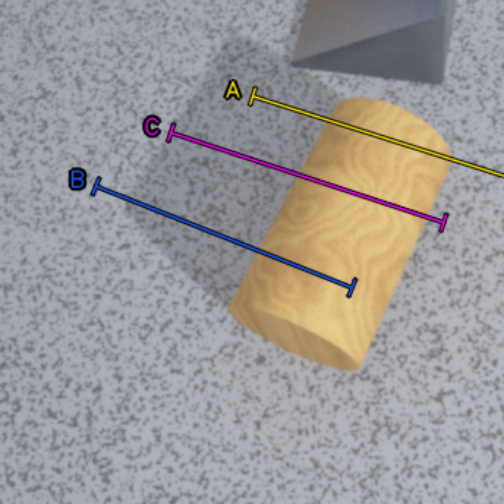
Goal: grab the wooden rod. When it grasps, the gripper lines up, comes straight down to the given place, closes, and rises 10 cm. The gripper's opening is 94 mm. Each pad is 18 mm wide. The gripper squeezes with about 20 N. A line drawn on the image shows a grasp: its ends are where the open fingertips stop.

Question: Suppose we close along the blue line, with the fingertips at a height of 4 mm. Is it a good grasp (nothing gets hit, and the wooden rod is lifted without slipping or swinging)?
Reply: No
